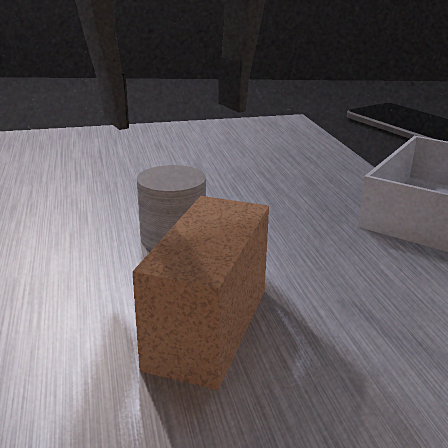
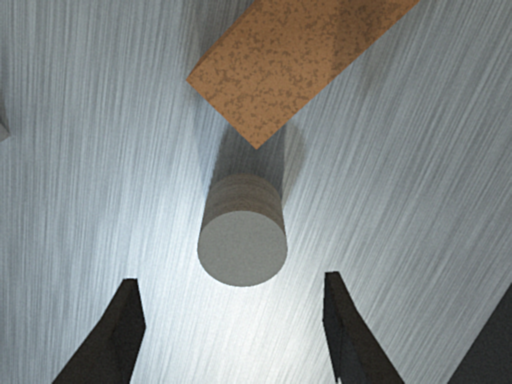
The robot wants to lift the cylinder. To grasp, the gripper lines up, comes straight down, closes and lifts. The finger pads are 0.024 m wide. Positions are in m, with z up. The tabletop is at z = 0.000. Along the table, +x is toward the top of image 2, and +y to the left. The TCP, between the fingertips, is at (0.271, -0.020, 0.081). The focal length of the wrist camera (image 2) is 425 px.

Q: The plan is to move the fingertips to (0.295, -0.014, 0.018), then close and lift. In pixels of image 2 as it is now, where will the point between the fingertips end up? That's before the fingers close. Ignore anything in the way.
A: (223, 174)

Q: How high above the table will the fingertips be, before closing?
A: 0.018 m

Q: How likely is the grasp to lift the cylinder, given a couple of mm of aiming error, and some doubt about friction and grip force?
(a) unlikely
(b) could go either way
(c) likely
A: a
